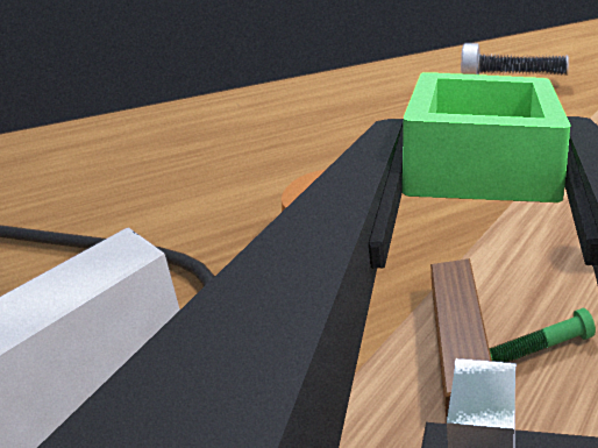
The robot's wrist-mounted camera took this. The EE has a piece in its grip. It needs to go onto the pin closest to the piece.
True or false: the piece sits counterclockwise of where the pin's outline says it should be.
True.
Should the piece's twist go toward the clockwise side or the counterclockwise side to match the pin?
clockwise
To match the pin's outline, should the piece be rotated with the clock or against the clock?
with
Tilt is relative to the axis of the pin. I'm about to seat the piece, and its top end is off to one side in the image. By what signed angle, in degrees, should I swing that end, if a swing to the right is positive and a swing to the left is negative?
-4°
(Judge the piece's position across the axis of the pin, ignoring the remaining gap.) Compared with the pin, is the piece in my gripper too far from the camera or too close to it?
It's too far from the camera.
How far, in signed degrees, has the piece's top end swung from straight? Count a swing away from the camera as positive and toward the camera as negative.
+7°
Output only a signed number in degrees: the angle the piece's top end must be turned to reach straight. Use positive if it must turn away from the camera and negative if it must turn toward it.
-7
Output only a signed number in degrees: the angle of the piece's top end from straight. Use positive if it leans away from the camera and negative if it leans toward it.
7
